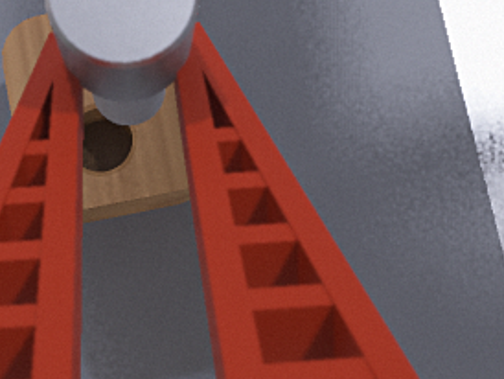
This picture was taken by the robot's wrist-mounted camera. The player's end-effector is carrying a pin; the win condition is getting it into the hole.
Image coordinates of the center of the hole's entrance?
(100, 139)

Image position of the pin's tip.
(128, 89)

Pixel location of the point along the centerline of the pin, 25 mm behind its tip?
(126, 54)

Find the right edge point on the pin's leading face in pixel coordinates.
(165, 89)

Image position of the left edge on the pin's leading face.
(92, 89)

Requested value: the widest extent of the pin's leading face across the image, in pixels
73

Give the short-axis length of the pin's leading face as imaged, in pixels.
72

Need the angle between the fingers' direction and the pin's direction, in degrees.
34.2

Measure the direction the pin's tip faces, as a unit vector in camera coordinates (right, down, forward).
[0.00, 0.20, 0.98]

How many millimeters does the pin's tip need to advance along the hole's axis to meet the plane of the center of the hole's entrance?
Unclear when looking along the axis: about 45 to 69 mm. A side view would help.

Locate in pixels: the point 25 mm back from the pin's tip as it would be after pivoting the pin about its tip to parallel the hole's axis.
(126, 54)

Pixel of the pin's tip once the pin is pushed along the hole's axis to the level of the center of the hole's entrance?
(132, 140)

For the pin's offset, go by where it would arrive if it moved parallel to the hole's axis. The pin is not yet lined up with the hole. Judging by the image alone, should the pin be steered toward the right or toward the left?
Toward the left

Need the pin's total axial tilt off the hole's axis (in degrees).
0.0
